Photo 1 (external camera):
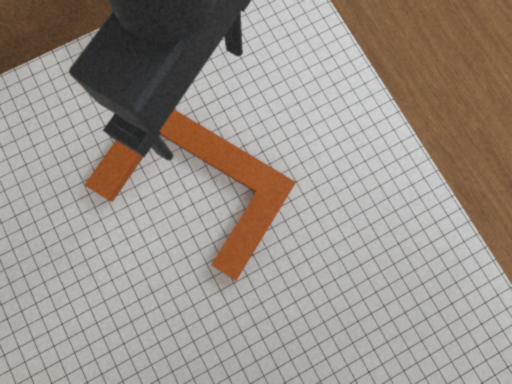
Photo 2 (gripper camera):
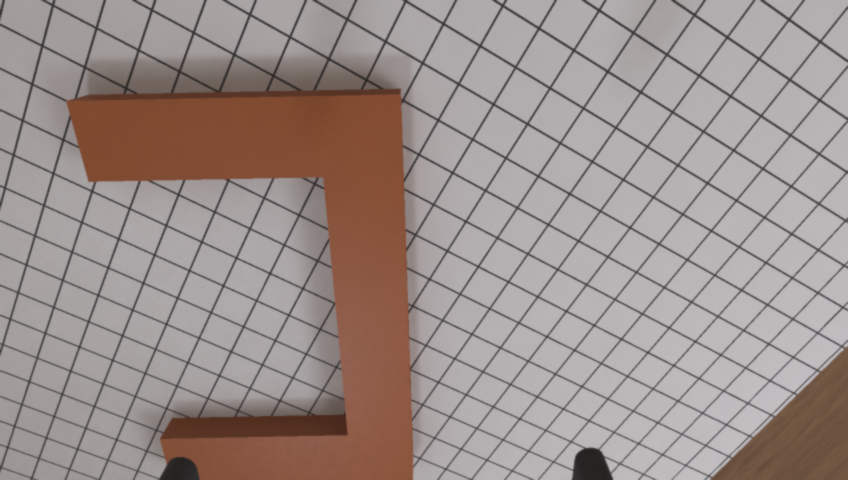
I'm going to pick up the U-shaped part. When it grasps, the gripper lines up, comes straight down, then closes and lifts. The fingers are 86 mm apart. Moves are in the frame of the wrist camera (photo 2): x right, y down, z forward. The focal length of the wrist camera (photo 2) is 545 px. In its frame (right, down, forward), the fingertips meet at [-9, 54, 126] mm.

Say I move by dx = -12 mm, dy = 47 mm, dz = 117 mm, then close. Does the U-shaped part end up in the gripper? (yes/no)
no

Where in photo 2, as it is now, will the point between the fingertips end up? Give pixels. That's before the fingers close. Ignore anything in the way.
[378, 467]

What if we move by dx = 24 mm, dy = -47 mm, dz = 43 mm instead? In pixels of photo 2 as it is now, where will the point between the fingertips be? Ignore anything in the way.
[472, 263]

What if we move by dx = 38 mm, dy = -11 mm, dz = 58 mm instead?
[510, 367]

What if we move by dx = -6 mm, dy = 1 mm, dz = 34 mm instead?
[374, 429]

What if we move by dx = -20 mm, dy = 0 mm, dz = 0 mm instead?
[298, 474]

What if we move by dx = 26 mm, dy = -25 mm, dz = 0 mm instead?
[499, 366]
